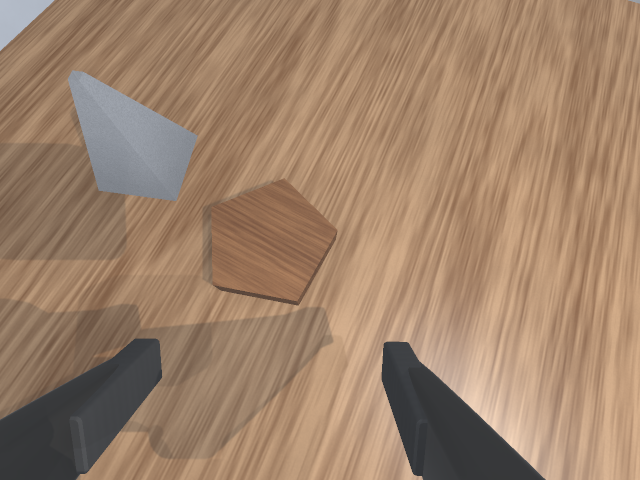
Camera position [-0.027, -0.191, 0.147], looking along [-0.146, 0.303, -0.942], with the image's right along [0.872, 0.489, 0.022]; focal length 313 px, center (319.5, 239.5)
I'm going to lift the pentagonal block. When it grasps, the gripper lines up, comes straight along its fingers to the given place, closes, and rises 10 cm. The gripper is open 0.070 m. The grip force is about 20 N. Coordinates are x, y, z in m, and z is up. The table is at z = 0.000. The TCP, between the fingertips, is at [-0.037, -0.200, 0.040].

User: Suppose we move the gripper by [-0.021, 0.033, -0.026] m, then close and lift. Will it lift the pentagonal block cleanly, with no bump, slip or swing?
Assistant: No.

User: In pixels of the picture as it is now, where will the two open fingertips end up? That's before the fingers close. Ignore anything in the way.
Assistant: [198, 261] and [358, 264]

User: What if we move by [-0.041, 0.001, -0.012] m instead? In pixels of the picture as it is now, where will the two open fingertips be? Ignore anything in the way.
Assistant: [88, 298] and [277, 301]

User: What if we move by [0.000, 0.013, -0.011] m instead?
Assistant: [199, 323] and [391, 326]

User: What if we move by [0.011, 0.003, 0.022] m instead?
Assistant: [165, 371] and [443, 374]

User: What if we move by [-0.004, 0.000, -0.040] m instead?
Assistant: [195, 352] and [355, 354]

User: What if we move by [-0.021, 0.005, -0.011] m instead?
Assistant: [138, 315] and [330, 317]
